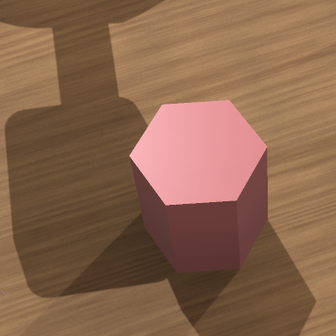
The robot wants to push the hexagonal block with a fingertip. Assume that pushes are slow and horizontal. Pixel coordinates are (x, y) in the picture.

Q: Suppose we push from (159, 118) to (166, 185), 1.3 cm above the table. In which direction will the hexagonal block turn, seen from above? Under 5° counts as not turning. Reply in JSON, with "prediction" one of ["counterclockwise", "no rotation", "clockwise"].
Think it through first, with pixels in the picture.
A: In the picture, it goes mostly down.
The center of mass is at (202, 189). Projected to the push's height, it's at (204, 204).
The push's line passes left of the center of mass.
Pushing down, left of the center of mass, turns it counterclockwise.
Answer: {"prediction": "counterclockwise"}
